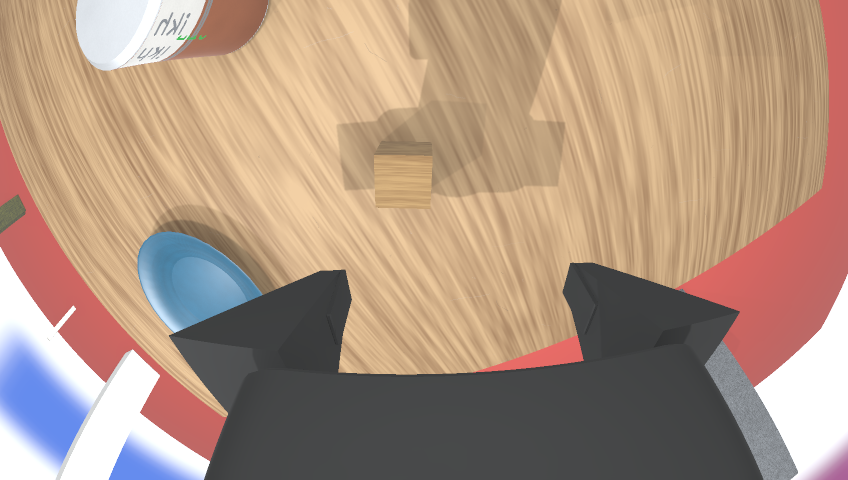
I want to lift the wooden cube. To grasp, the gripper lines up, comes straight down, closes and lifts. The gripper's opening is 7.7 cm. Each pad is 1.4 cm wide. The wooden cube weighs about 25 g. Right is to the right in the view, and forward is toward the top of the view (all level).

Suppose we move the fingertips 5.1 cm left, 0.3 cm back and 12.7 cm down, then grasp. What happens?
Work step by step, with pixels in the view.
Open fingertips: [318, 173] and [425, 168]
Their height above the table: 0.5 cm
Way in: a finger hits the wooden cube at [427, 192].
Answer: A finger hits the wooden cube on the way in.
